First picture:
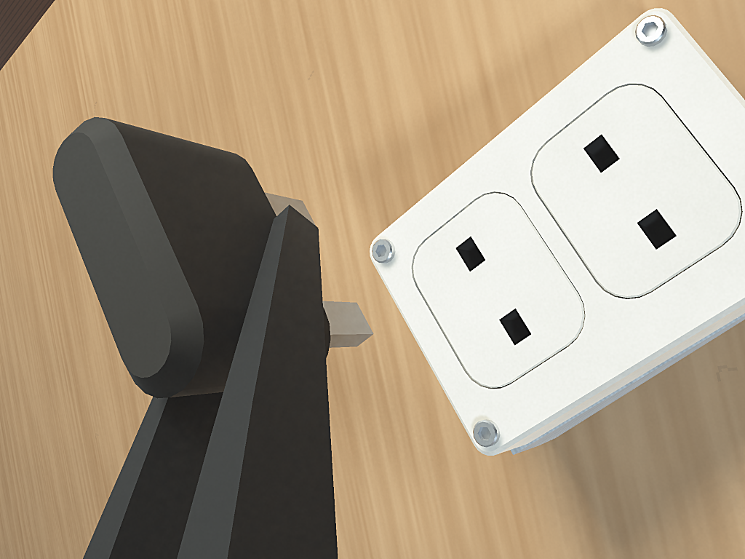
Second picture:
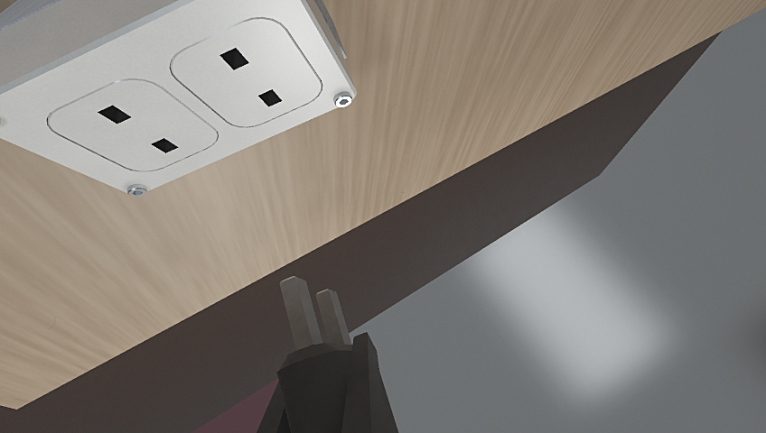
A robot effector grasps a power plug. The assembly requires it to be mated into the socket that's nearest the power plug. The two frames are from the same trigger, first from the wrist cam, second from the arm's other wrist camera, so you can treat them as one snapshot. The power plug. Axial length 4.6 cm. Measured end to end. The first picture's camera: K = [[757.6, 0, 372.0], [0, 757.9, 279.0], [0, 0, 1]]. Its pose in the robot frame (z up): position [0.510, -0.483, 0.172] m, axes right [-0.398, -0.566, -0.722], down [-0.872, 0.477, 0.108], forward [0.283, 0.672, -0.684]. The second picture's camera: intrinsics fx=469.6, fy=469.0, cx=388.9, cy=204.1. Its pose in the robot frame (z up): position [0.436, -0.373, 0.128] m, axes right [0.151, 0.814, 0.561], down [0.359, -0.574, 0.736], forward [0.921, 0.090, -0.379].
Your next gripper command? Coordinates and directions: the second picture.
It's lined up and straight, so push it straight in.
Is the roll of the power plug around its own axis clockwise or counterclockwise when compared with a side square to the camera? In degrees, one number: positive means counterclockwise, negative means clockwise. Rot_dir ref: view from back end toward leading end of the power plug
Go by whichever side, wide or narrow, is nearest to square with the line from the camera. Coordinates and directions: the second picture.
+19.1
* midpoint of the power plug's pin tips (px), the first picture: [330, 271]
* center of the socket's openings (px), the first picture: [492, 289]
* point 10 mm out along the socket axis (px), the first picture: [474, 288]
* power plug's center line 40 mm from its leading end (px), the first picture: [149, 253]
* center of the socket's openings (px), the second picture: [253, 80]
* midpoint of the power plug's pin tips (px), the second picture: [310, 286]
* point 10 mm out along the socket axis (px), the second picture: [260, 106]
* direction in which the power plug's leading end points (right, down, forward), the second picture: [-0.32, -0.87, 0.36]
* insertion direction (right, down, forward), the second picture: [-0.32, -0.88, 0.36]
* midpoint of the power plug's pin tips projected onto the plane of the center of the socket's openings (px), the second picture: [254, 81]
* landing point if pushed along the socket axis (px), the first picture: [491, 288]
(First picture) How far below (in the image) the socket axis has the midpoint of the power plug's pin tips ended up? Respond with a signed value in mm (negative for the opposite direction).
-0.4
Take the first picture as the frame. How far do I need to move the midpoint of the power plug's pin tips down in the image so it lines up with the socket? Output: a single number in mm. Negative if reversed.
+0.4
